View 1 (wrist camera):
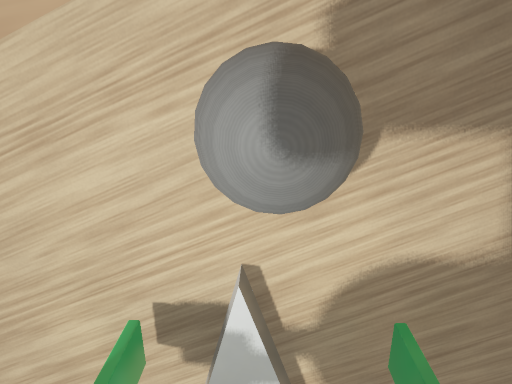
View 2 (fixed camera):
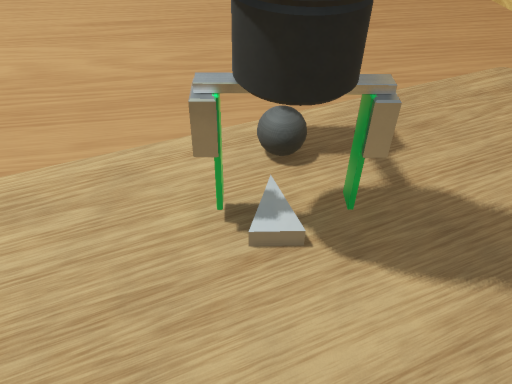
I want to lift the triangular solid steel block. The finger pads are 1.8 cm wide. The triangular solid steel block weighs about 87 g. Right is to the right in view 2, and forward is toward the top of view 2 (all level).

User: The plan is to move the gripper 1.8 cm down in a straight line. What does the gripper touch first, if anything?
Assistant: The table
